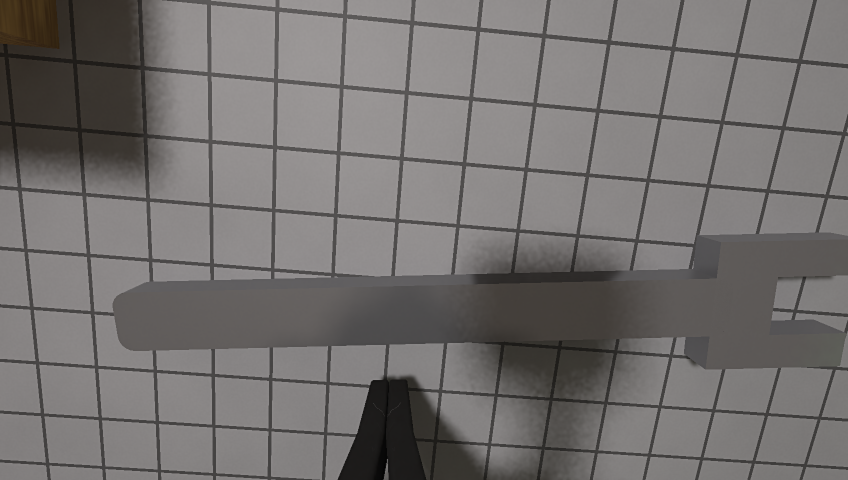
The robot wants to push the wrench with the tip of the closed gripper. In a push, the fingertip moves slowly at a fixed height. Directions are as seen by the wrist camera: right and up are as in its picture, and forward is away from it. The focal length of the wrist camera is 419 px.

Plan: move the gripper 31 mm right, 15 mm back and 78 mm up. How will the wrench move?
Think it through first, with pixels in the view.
The push goes from [390, 396] to [495, 140].
In the view, it goes mostly up.
The center of mass is at [517, 306].
The push's line passes left of the center of mass.
Pushing up, left of the center of mass, turns it clockwise.
Answer: It slides, and turns clockwise by about 35° (seen from above).
